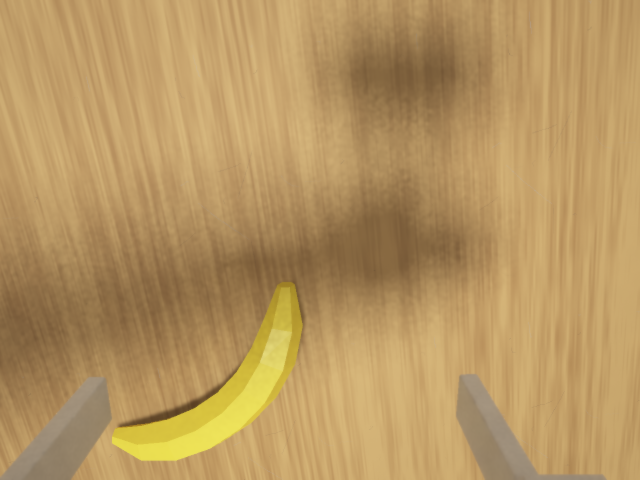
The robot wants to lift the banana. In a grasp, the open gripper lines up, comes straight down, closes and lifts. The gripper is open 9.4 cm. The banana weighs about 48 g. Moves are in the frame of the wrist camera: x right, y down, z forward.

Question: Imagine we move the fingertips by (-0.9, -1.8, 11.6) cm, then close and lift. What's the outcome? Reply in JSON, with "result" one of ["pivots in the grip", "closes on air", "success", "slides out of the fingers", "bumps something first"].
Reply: {"result": "success"}

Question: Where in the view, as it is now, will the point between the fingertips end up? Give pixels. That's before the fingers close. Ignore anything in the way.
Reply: (283, 286)
